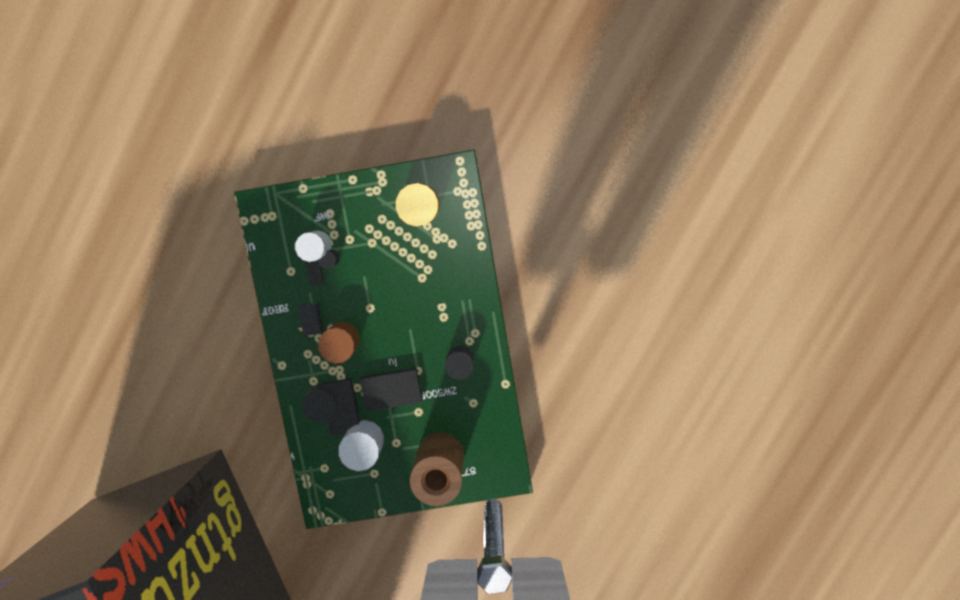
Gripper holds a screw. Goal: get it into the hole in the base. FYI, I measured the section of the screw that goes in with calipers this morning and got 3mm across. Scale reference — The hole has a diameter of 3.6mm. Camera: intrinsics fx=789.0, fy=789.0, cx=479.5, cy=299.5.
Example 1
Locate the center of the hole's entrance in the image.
[435, 481]
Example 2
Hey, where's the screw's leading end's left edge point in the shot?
[483, 506]
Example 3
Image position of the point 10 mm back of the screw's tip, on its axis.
[493, 543]
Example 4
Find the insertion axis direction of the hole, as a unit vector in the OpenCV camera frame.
[0.01, -0.14, 0.99]
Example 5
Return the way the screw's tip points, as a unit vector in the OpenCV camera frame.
[0.01, -0.29, 0.96]
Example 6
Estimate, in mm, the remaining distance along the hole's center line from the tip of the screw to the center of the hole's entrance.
1.4 mm
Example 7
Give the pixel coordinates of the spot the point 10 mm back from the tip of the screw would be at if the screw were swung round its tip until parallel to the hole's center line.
[493, 533]
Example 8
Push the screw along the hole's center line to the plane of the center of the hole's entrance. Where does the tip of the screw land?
[493, 503]
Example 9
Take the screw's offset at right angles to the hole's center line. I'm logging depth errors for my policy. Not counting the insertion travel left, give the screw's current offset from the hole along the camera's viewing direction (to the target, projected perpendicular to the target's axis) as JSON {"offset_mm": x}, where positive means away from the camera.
{"offset_mm": 2.9}
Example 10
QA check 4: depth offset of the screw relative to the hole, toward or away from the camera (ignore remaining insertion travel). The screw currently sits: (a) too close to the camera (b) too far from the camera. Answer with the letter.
b
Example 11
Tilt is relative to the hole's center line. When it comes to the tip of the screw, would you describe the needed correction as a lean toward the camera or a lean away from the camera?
Away
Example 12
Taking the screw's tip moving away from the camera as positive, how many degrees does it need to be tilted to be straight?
9°
